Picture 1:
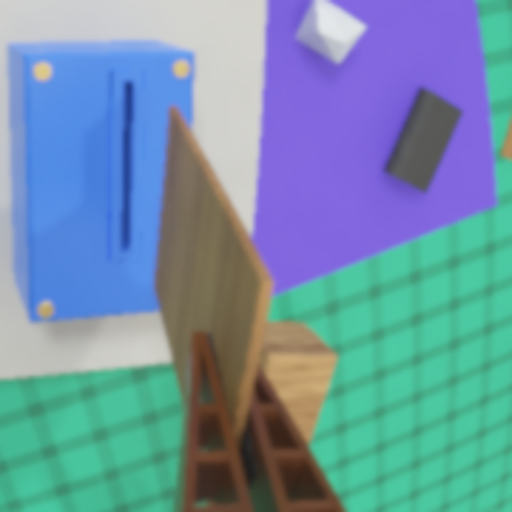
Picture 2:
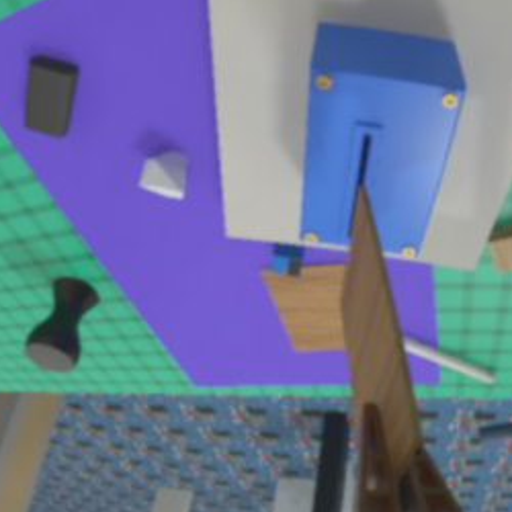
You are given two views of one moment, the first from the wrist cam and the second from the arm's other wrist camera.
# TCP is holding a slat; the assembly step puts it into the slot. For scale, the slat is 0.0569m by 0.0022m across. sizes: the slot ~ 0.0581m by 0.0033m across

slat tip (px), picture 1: [164, 199]
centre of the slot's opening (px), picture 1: [127, 168]
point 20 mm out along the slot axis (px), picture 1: [145, 184]
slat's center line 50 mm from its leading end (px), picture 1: [196, 286]
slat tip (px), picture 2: [351, 248]
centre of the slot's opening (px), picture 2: [359, 190]
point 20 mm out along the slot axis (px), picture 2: [357, 223]
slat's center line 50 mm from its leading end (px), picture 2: [370, 352]
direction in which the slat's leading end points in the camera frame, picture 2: [0.01, -0.81, 0.58]
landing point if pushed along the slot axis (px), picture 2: [355, 189]
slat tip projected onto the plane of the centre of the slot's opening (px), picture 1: [131, 169]

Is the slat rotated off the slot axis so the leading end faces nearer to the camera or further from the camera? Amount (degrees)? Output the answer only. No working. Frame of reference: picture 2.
further, 6°

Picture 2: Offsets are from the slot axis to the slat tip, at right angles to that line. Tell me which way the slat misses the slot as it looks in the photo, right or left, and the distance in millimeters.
Left, 1 millimeter

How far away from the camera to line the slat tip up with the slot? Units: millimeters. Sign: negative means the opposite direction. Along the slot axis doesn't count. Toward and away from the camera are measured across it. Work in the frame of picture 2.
1

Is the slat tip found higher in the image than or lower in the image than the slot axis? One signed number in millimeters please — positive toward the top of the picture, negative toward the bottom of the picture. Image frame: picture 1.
0
